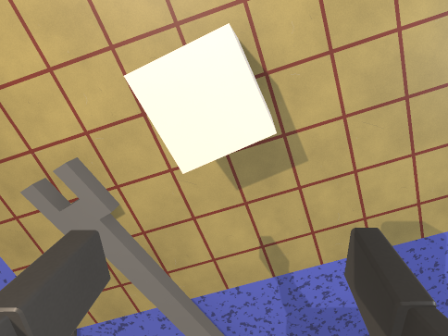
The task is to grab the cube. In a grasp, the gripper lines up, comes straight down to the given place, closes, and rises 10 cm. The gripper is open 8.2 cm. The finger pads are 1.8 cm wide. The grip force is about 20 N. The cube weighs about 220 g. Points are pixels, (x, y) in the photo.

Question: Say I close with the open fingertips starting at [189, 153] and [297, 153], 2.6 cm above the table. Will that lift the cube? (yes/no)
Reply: no
